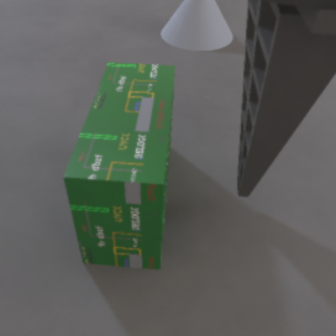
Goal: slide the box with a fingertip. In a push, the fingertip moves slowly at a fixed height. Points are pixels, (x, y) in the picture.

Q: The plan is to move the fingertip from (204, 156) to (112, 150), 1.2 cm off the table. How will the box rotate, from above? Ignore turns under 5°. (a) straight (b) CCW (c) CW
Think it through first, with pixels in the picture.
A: In the picture, it goes mostly left.
The center of mass is at (132, 157). Projected to the push's height, it's at (133, 181).
The push's line passes above the center of mass.
Pushing left, above the center of mass, turns it counterclockwise.
Answer: b
